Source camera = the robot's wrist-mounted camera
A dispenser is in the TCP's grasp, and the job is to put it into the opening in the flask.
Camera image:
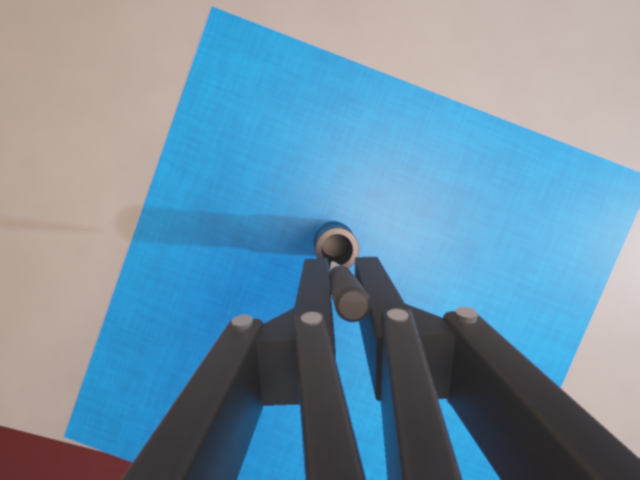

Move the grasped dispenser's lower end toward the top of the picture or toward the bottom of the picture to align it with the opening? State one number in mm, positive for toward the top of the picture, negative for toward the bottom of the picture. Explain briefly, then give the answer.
Tip at [332, 263], opening at [337, 249]
Gap along the axis ≈ 9.7 mm
Pushed straight in, it lands at [332, 260]
Its miss has a component of 10.8 px toward the bottom of the picture
Scale that way ≈ 2.11 px/mm
Offset = 10.8 / 2.11 = 5.1 mm
Final answer: +5.1
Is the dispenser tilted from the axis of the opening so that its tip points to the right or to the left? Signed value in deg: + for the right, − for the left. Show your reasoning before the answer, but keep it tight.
Tip at [332, 263]
50 mm back along its center line: [342, 283]
If it were straight, that would be at [337, 284]
The difference has a component of 5.3 px to the right
At about 3.19 px/mm, that's 5.3 / 3.19 = 1.7 mm
Its tail end leans asin(1.7 / 50) = 2° that way, so its tip points to the left
Final answer: -2
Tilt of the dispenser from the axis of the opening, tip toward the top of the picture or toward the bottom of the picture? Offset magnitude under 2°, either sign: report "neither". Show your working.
Tip at [332, 263]
50 mm back along its center line: [342, 283]
If it were straight, that would be at [337, 284]
The difference has a component of 0.7 px toward the top of the picture
At about 3.15 px/mm, that's 0.7 / 3.15 = 0.2 mm
Its tail end leans asin(0.2 / 50) = 0° that way
Final answer: neither
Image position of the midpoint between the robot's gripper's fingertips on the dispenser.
[341, 281]
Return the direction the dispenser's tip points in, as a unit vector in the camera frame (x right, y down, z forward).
[-0.03, -0.06, 1.00]
